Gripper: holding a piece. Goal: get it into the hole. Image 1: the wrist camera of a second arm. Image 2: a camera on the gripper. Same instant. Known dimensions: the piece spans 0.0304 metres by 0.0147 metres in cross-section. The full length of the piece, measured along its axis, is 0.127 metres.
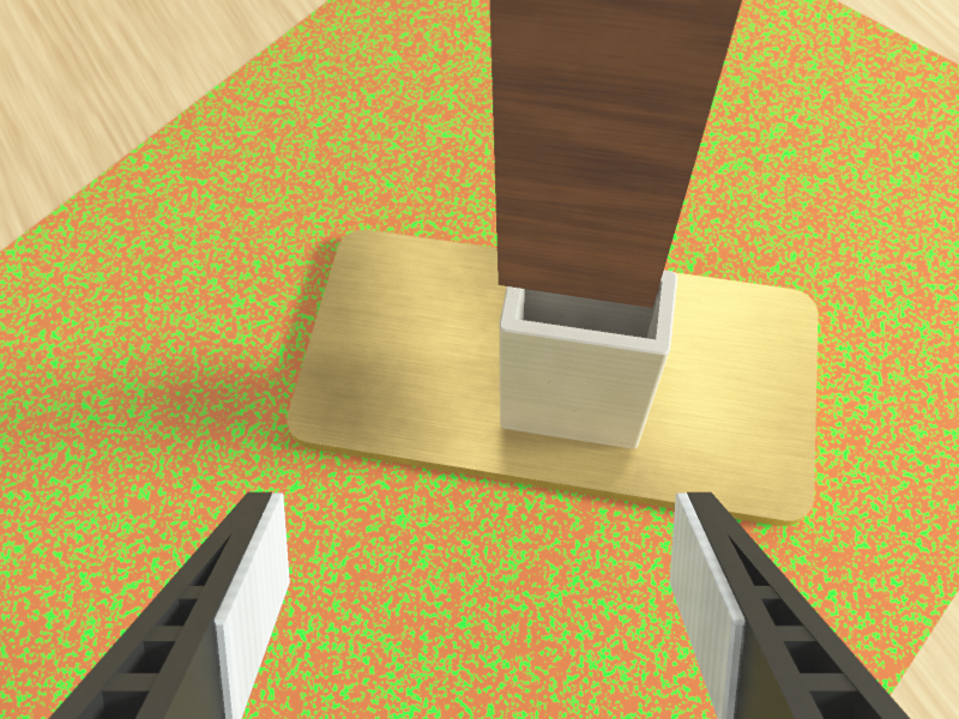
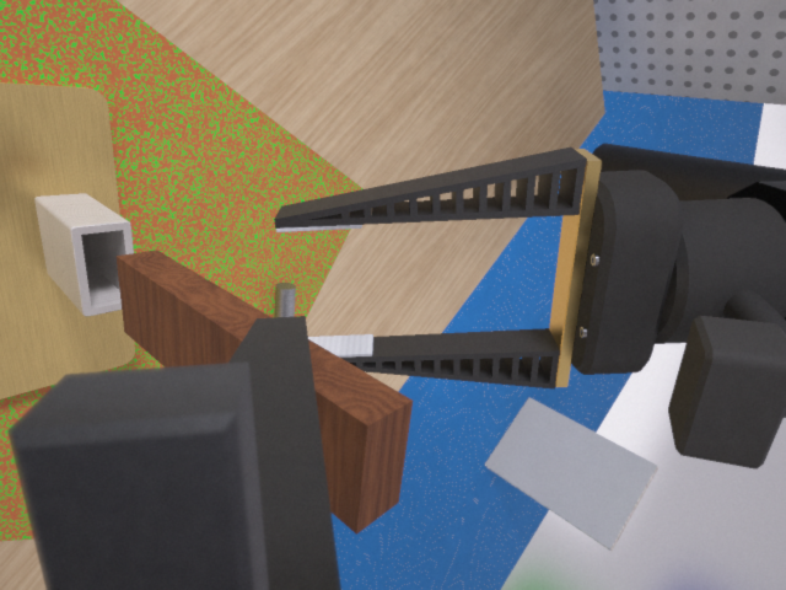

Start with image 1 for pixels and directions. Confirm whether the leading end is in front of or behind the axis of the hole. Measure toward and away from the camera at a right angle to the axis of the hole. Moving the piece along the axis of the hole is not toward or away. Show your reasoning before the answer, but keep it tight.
Image 1: leading end at (580, 264), hole at (589, 299)
Image 2: leading end at (140, 291), hole at (107, 269)
Let g be the gap along the axis, d the offset away from image 1's camera, and s the offset to the right in image 1
s ≈ -2.9 mm
In image 1 it looks 6.7 mm out along the axis: 0.52 g + 0.85 d + 0.01 s = 6.7
In image 2 it looks 13.4 mm out along the axis: 0.42 g - 0.54 d - 0.73 s = 13.4
Solving: g = 20.7 mm, d = -4.8 mm
So: in front

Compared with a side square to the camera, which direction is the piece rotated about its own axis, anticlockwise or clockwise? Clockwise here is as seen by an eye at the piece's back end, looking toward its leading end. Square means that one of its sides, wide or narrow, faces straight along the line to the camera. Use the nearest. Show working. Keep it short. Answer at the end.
Across its leading end, its midline runs from (504, 253) to (657, 275)
Square to the camera, that would run from (504, 255) to (657, 273)
So it's rolled about 2° clockwise
So: clockwise

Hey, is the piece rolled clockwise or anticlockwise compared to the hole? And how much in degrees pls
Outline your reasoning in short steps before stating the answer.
Across its leading end, its midline runs from (504, 253) to (657, 275)
Matched to the hole, that would run from (504, 253) to (657, 274)
So it's rolled about 0°
So: 0°

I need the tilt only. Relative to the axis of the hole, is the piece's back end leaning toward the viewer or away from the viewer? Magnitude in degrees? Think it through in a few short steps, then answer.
If it were straight, the piece would be seen about 34° from end-on
It's seen about 30° from end-on
Its back end leans 34 - 30 = 4° toward the viewer, so its leading end points away from the viewer
So: toward, 4°

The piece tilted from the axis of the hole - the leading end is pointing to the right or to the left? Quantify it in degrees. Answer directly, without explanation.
0°

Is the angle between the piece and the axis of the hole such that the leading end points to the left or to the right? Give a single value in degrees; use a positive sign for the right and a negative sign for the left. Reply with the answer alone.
0
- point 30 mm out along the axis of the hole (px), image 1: (602, 218)
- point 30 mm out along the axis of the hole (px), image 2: (135, 294)
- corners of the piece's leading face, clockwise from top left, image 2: (116, 256), (156, 249), (162, 322), (124, 332)
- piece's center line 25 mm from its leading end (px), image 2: (172, 313)
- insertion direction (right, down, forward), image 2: [-0.69, -0.34, 0.64]
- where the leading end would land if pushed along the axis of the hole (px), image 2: (120, 274)
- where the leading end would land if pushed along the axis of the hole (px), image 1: (573, 316)
